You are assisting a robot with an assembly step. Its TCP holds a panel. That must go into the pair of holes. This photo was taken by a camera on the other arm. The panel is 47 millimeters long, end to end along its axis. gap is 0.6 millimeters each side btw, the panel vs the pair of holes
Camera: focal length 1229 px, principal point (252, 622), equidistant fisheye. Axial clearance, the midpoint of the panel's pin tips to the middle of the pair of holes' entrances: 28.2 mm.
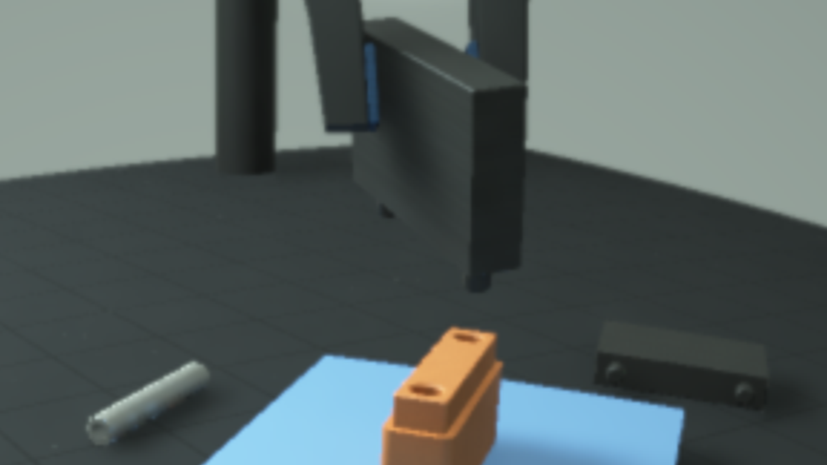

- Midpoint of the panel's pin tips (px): (430, 248)
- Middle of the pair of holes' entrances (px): (449, 361)
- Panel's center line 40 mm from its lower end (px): (430, 81)
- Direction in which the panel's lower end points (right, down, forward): [0.07, 0.74, 0.67]
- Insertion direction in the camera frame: [0.00, 0.86, 0.50]
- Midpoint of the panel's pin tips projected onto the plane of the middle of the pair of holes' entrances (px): (424, 365)

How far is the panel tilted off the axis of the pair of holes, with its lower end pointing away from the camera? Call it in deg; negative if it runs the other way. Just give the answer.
12.4

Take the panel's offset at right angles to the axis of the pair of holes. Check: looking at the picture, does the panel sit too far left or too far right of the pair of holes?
Too far left

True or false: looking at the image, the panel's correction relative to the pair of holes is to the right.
True

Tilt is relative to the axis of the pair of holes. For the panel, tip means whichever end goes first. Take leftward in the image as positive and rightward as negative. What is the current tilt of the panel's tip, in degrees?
-2.1°

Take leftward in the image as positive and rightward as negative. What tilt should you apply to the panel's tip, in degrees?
2.1°

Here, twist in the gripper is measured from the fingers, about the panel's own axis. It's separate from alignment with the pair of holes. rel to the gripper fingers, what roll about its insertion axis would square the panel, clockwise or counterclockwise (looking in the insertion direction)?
clockwise

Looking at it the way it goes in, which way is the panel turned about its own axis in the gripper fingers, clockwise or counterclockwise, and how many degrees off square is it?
22.3° counterclockwise

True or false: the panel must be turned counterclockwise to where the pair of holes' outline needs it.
False

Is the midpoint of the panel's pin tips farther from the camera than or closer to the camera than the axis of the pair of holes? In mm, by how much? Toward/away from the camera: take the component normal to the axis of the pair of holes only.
Hard to tell from this view: probably between 7.0 mm closer and 3.0 mm farther. I'd look again from closer, or from another side.
